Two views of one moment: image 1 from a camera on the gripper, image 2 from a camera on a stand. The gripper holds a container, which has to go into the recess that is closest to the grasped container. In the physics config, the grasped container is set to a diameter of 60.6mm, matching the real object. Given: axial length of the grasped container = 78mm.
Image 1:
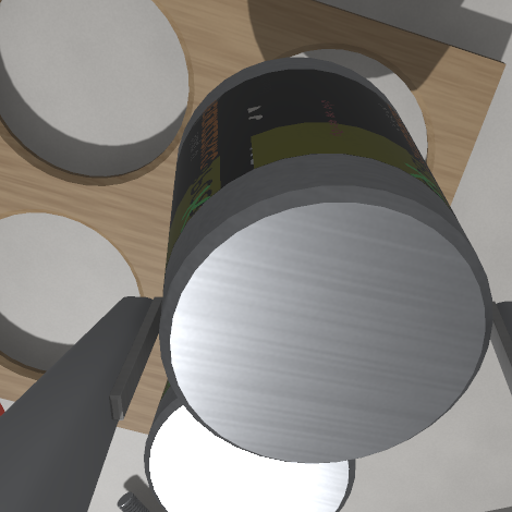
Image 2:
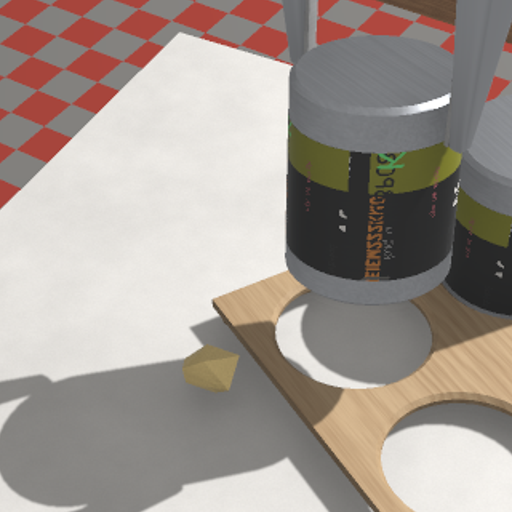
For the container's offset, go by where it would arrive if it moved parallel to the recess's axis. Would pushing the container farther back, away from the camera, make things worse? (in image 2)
No
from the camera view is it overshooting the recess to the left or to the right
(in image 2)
to the right
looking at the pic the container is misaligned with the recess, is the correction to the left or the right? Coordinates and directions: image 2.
to the left
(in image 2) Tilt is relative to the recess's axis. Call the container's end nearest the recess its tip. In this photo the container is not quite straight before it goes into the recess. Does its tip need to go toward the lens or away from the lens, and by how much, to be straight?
Away from the lens, 9°
